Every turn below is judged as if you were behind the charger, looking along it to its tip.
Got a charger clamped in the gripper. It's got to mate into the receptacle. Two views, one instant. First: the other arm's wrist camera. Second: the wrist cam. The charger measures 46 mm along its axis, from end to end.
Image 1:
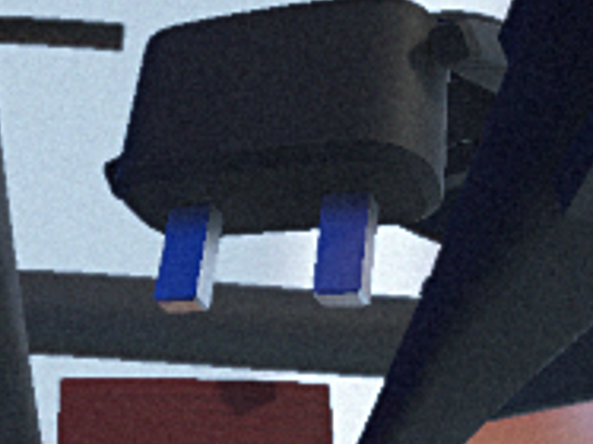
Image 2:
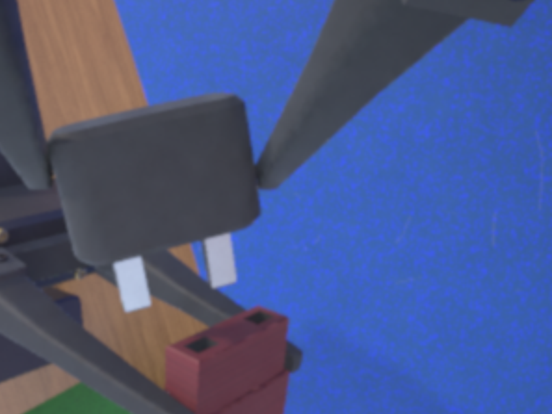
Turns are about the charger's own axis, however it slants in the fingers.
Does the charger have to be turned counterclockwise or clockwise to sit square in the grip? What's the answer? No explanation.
Clockwise
